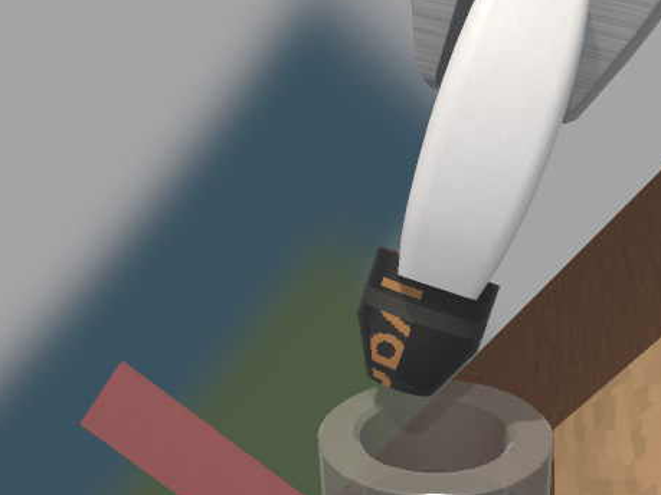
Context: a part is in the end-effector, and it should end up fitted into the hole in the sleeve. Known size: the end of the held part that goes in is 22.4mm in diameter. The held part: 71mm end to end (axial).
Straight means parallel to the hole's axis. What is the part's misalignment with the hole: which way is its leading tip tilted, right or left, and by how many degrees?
Left, 19 degrees
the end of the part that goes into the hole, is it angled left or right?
left
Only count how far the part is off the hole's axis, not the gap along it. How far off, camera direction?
8.5 mm too far from the camera.
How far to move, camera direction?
8.5 mm toward the camera.
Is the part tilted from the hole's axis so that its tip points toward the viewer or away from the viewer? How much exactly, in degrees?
15° toward
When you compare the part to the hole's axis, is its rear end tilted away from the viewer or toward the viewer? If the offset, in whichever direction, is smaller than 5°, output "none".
Away
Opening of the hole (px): (434, 428)
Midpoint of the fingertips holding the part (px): (494, 100)
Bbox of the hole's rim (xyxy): [359, 394, 510, 469]
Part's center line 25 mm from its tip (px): (444, 249)
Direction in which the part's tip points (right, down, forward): [-0.31, 0.94, 0.14]
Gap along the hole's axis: 4.4 mm
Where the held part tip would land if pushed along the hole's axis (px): (399, 405)
